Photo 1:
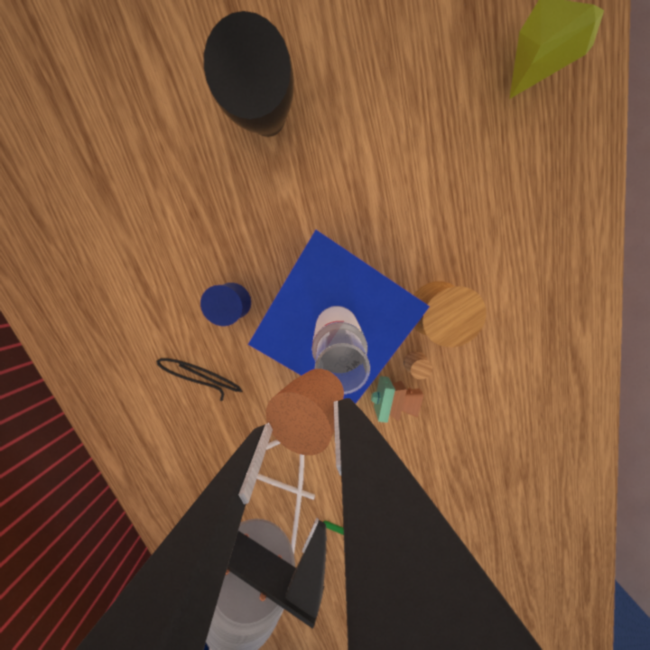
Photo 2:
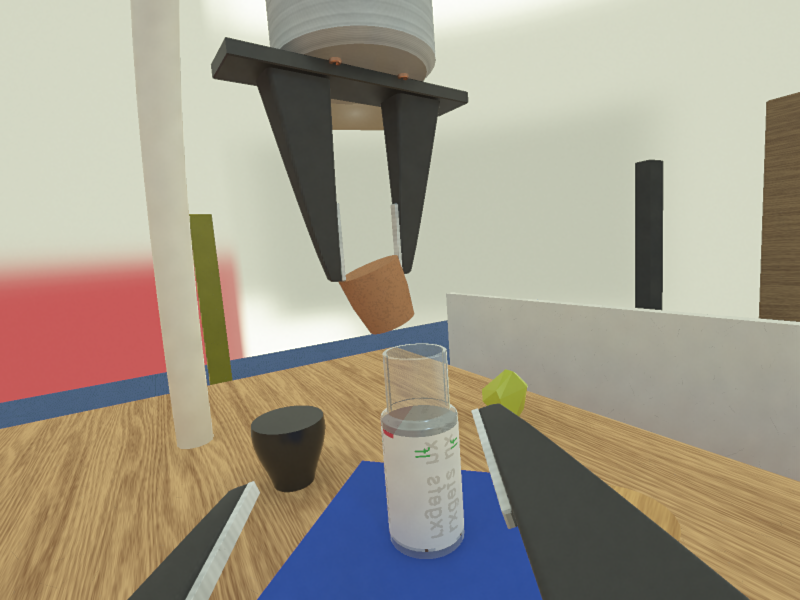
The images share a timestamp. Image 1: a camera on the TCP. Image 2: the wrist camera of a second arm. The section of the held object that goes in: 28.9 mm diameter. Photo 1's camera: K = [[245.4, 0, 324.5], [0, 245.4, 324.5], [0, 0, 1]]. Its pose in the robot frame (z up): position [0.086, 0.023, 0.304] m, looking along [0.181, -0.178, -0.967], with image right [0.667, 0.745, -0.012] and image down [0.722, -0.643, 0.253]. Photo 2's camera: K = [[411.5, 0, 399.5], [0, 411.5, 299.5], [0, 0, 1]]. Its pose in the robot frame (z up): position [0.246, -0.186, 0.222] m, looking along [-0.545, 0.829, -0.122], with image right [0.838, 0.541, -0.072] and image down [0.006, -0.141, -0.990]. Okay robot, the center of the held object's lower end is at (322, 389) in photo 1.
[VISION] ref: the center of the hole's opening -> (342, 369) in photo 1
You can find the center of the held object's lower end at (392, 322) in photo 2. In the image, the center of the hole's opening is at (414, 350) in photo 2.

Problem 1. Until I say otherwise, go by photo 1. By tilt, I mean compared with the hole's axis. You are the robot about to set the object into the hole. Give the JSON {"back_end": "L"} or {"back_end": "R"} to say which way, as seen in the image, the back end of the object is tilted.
{"back_end": "L"}
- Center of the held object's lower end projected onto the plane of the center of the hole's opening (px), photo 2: (394, 355)
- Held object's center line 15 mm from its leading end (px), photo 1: (310, 405)
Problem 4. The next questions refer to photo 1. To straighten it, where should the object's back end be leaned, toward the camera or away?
It should be leaned toward the camera.
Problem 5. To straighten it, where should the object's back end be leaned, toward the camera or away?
It should be leaned toward the camera.
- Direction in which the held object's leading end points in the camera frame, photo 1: [0.36, -0.28, 0.89]
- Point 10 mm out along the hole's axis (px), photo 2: (413, 331)
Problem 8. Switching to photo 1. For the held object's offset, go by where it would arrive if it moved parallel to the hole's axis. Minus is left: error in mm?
-11.5 mm
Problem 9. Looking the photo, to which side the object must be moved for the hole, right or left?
Right
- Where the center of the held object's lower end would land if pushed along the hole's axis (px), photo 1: (323, 374)
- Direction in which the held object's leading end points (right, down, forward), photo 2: [0.39, 0.89, 0.24]
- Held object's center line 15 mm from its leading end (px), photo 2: (379, 294)
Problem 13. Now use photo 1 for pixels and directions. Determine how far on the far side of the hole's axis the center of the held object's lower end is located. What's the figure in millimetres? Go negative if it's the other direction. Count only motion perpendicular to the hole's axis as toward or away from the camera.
+2.9
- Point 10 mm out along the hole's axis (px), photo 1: (343, 377)
